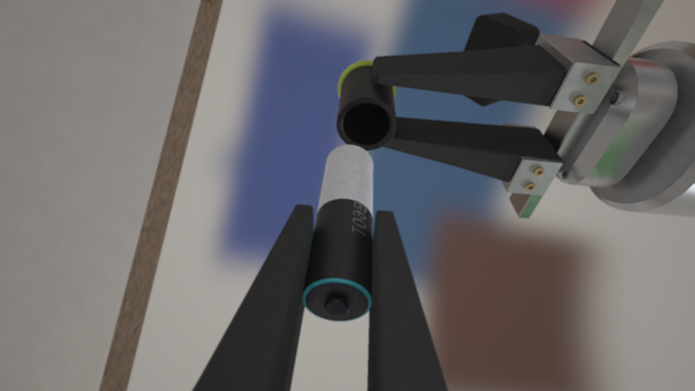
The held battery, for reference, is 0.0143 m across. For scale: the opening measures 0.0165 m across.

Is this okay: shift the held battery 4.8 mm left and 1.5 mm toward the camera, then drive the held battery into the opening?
Not yet. That move goes the wrong way. Shift the held battery 4.8 mm right and 1.5 mm toward the camera. Then slide it straight in.
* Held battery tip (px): (349, 164)
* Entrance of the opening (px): (366, 126)
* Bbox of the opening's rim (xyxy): [342, 104, 389, 146]
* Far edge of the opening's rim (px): (365, 146)
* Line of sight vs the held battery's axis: 34.4 deg
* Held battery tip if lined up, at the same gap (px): (365, 160)
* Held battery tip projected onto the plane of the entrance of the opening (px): (352, 129)
